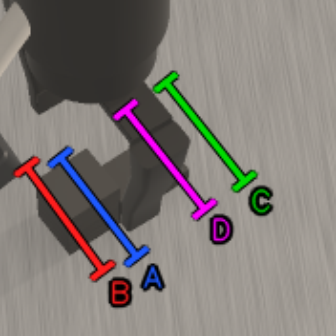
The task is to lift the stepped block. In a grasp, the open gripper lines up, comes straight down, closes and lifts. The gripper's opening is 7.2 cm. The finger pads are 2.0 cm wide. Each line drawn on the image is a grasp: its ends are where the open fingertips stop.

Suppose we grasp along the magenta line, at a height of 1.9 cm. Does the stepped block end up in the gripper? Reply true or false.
false
